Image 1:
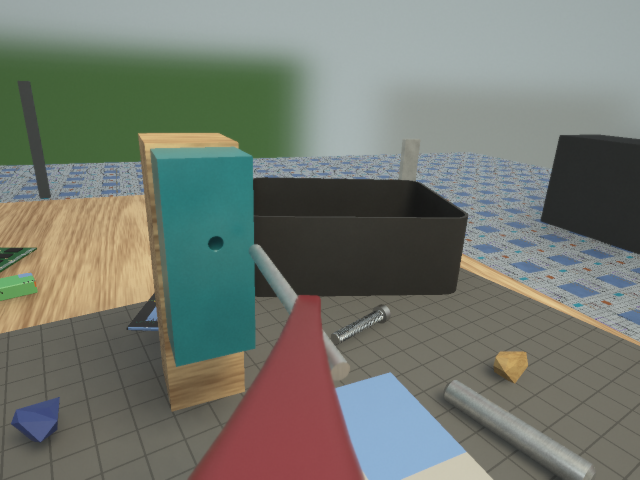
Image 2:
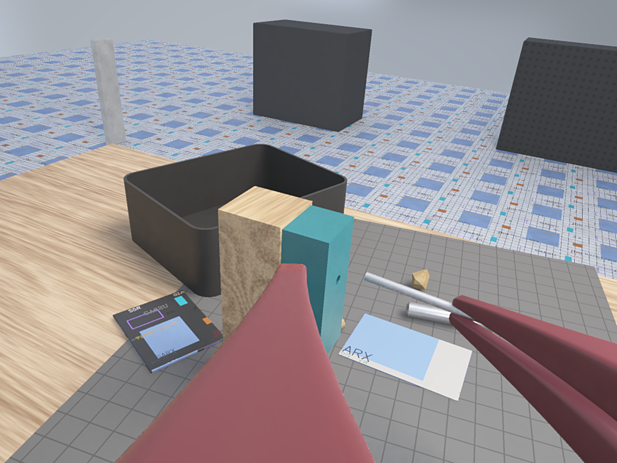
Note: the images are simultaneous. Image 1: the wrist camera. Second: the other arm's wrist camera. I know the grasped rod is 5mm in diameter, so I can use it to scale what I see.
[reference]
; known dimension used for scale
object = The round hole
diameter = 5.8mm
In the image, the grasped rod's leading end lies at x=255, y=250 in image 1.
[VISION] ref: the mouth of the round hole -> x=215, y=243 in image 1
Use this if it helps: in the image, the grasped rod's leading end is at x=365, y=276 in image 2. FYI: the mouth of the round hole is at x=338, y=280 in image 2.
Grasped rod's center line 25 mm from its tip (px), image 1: x=276, y=280
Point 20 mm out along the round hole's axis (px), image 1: x=229, y=263
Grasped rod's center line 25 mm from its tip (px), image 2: x=408, y=291
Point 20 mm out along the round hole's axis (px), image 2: x=372, y=291
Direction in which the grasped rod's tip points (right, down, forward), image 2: [-0.88, -0.31, 0.37]
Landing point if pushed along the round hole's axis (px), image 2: x=346, y=270
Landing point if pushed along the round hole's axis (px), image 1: x=246, y=240

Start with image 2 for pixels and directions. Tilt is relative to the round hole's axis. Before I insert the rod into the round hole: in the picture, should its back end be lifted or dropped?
Lifted

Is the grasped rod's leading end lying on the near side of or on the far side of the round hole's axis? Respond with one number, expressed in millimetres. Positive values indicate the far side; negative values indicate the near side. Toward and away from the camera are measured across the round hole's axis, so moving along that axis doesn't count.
9.6

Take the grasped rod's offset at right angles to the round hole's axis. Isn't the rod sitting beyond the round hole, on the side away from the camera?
Yes

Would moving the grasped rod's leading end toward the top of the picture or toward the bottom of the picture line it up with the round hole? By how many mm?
Down, 6.8 mm

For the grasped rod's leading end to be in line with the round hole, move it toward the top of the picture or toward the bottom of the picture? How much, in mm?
Down, 6.8 mm

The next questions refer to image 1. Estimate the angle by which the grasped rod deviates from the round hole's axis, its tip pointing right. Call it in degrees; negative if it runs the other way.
2.2

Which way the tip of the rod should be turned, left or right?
It should be turned to the left.
